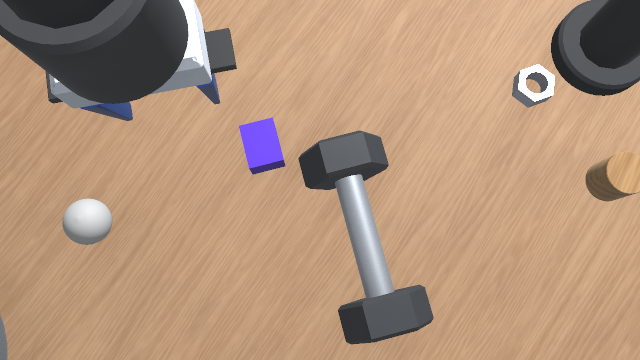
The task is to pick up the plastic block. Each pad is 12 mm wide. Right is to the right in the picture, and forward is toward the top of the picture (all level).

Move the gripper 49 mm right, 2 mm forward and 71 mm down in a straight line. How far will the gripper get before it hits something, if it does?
All the way
